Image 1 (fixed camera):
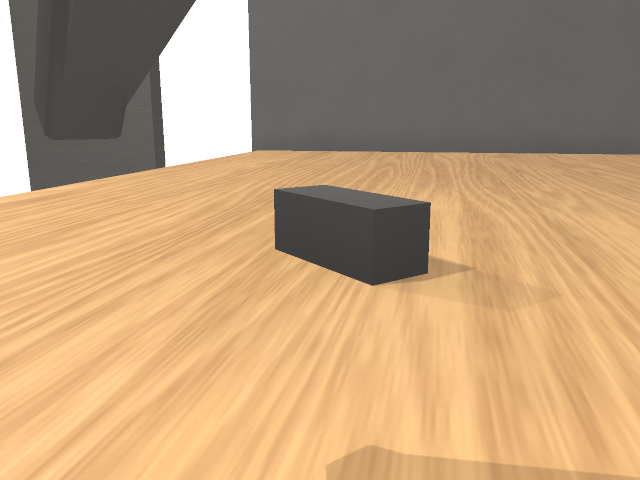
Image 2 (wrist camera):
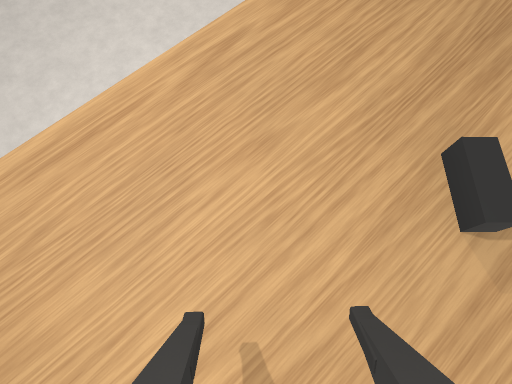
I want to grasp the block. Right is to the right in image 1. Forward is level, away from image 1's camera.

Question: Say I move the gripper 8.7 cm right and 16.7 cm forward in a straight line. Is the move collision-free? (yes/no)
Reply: yes
